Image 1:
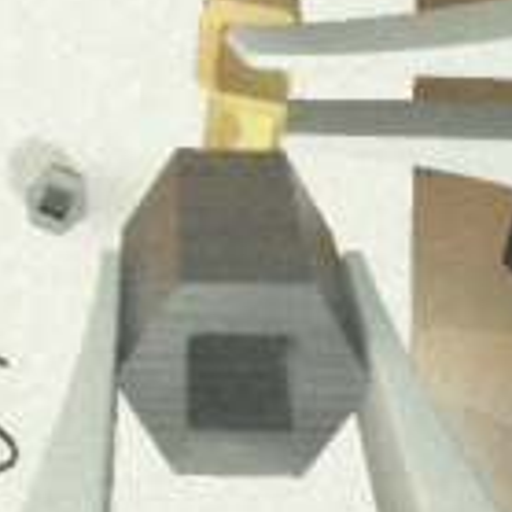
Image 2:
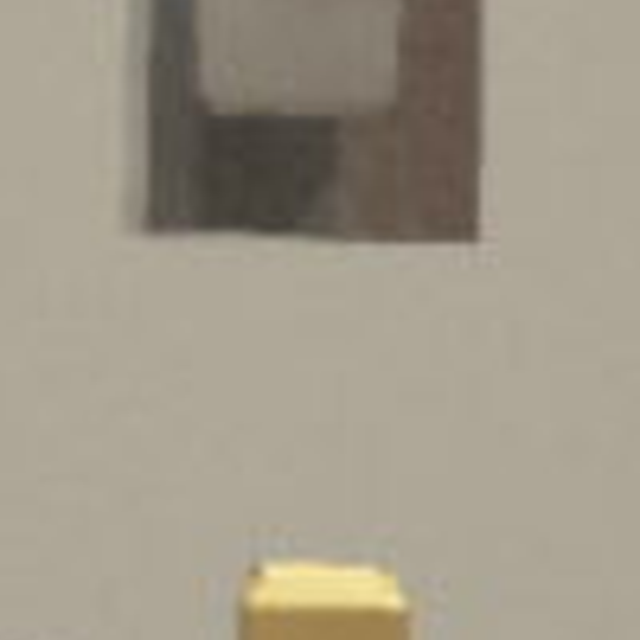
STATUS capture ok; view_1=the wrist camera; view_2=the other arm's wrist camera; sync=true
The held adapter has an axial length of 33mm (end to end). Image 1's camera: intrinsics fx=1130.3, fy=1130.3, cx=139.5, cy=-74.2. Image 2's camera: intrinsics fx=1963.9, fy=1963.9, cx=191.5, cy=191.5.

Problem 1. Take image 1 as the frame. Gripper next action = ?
Tilt the held adapter's tail end 5.0° left, pivoting on its leading end. Turn it 8.7° clockwise, as seen from its tail end. Shift the held adapter 2 mm right and 2 mm to the near side. Then push it straight on.
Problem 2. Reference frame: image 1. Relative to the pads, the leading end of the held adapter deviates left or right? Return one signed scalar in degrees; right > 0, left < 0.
0.0
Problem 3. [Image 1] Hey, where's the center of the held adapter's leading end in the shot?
(227, 230)
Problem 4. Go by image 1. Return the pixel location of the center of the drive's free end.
(243, 138)
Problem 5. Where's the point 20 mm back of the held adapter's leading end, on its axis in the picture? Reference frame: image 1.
(235, 315)
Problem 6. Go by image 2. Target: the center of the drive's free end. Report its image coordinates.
(320, 571)
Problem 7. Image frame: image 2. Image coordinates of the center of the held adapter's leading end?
(295, 240)
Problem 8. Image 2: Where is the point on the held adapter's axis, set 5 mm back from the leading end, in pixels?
(296, 178)
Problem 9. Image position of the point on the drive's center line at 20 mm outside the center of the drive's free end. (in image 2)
(322, 316)
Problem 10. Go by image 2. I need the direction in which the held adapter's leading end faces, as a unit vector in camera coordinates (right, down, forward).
[-0.02, 1.00, -0.03]
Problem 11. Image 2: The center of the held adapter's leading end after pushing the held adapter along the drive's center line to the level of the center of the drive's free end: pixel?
(292, 570)
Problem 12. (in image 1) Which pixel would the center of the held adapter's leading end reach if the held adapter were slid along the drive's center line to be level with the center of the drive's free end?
(232, 147)
